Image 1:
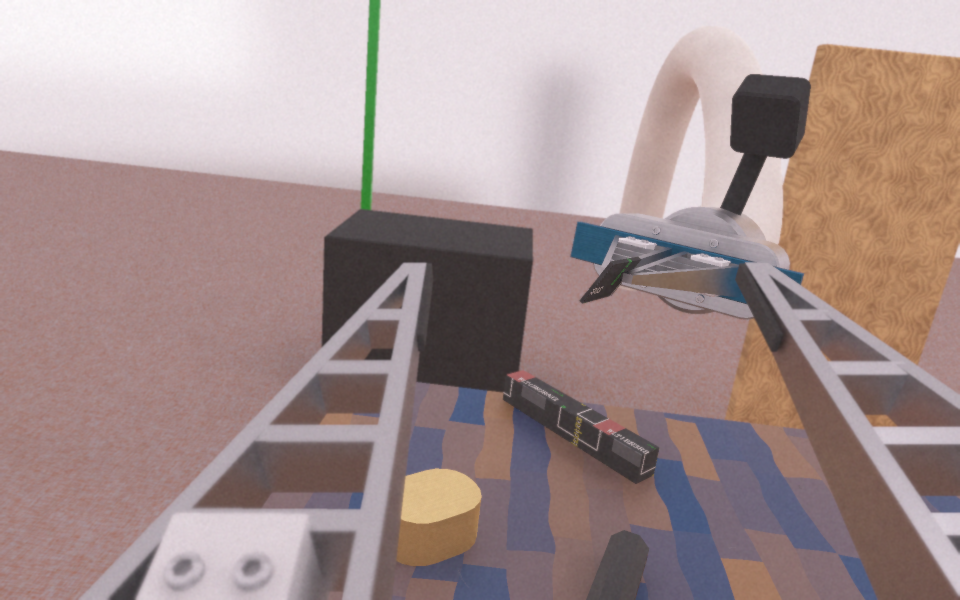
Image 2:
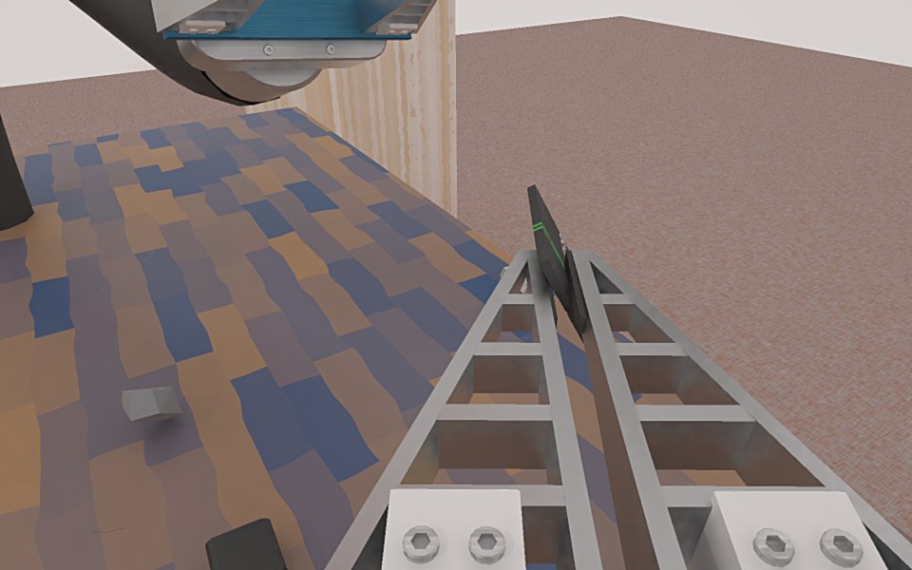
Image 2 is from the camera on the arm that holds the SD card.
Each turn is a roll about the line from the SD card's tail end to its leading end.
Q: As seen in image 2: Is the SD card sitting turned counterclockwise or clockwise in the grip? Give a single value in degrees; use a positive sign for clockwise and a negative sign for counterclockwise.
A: -28

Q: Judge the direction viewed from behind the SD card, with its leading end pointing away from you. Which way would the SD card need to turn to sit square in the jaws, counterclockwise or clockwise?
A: Clockwise

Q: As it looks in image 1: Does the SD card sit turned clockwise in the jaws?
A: Yes
